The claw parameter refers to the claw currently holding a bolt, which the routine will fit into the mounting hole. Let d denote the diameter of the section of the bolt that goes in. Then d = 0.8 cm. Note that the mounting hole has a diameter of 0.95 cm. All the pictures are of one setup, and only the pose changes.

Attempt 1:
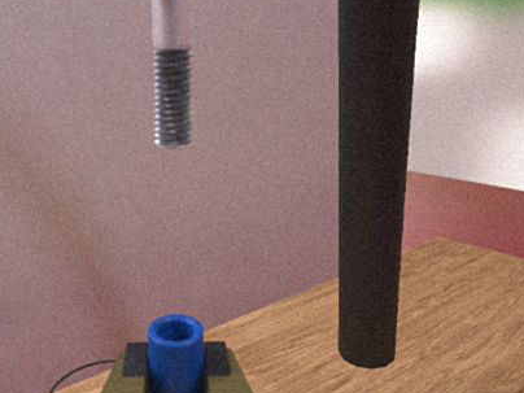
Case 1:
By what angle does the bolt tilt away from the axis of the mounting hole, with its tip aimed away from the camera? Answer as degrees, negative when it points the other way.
0
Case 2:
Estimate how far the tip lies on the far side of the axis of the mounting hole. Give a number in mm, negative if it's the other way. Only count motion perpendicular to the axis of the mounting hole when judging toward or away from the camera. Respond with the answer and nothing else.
0
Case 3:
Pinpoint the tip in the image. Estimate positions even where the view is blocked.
x=173, y=144
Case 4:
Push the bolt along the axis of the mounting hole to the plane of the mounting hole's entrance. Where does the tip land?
x=175, y=328
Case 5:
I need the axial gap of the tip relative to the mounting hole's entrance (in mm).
46

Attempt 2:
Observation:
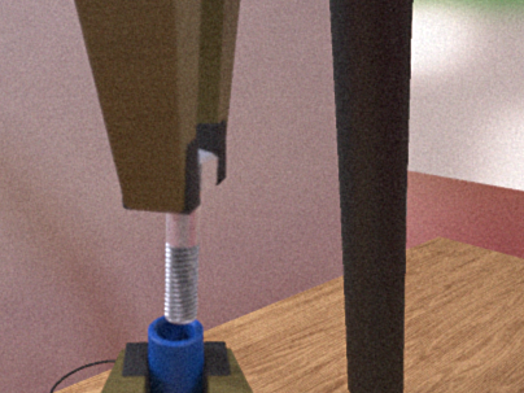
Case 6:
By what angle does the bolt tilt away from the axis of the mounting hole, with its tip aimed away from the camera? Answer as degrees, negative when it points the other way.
-4
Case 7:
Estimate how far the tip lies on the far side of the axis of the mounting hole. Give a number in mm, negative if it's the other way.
-1
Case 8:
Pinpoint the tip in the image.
x=181, y=316
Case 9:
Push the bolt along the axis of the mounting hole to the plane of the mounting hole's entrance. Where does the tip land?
x=181, y=329
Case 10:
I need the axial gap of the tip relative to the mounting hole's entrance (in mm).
4

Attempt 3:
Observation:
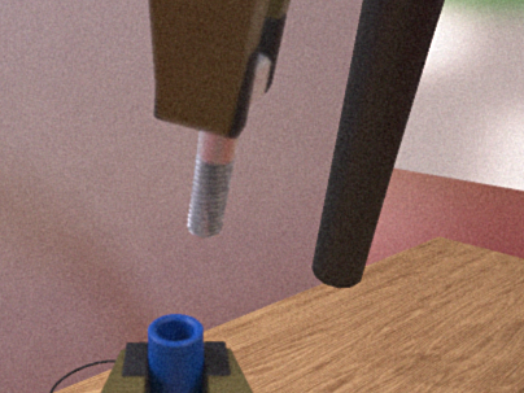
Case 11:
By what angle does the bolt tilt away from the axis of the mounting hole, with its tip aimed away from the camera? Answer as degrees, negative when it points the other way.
16
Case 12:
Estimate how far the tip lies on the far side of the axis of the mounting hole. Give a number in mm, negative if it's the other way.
1
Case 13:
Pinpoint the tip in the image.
x=204, y=228
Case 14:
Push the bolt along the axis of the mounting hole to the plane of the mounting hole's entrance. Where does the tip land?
x=202, y=327
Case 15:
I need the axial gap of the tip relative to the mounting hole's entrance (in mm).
27

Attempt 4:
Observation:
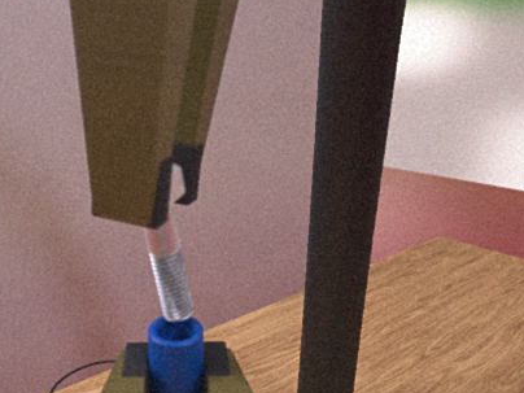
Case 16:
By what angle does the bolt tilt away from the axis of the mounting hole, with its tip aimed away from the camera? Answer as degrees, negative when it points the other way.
5
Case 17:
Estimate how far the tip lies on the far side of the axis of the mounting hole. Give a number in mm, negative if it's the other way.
6
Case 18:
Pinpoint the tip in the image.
x=178, y=312
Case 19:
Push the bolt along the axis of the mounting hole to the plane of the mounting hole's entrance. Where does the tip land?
x=178, y=315
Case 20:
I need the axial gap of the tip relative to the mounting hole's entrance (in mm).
1

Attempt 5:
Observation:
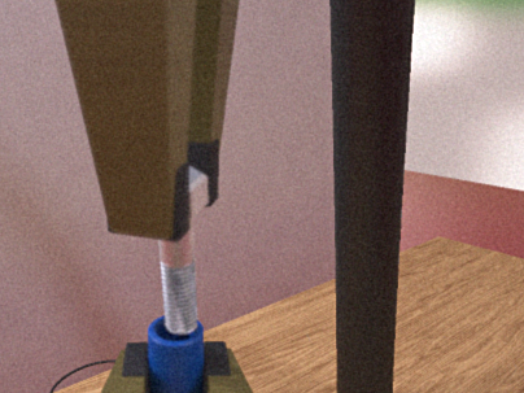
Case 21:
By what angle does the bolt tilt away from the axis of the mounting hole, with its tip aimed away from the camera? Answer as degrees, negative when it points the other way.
7
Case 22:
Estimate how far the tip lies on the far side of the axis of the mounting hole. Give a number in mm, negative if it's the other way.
-1
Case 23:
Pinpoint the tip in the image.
x=181, y=324
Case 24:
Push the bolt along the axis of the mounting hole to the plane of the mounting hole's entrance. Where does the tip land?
x=181, y=329
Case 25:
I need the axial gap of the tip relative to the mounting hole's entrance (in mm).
2

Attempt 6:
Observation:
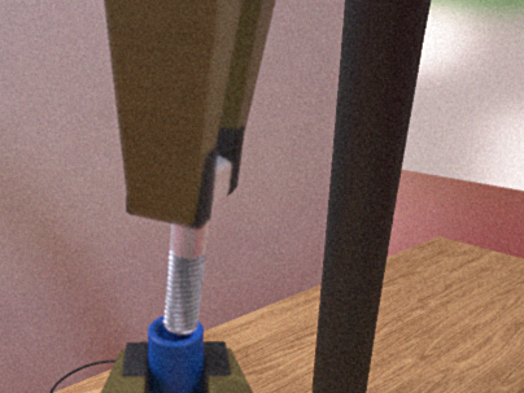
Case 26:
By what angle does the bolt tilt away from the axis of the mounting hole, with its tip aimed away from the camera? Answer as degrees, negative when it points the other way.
2
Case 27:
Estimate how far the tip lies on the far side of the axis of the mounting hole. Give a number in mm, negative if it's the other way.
-6
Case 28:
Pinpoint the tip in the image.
x=180, y=324
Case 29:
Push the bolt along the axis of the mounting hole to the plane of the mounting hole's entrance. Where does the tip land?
x=181, y=343
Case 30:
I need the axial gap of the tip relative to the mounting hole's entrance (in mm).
5

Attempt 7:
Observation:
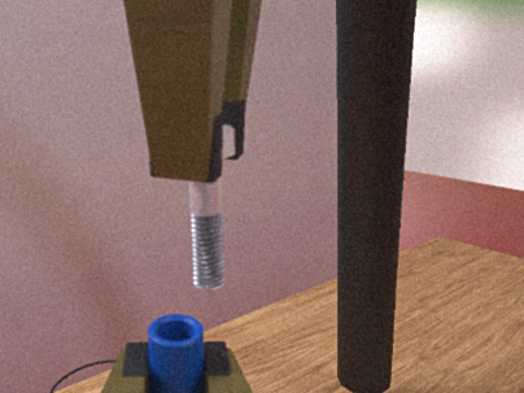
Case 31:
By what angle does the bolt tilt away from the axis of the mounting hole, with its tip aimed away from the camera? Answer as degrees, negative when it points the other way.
-6
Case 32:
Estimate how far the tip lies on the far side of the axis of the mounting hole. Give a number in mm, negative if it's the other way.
9
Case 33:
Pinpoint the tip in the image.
x=209, y=284
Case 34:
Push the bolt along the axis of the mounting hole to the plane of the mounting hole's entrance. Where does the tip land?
x=208, y=309
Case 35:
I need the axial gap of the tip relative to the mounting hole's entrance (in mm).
7

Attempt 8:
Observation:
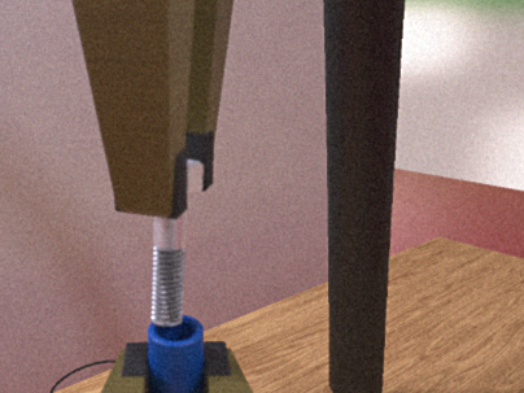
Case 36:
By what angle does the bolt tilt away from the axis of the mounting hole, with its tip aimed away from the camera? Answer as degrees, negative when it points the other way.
-10
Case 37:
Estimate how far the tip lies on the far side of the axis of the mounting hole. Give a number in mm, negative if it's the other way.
2
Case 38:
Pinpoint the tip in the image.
x=166, y=320
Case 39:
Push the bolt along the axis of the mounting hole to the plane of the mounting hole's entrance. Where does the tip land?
x=166, y=323
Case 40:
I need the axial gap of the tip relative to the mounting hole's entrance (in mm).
1
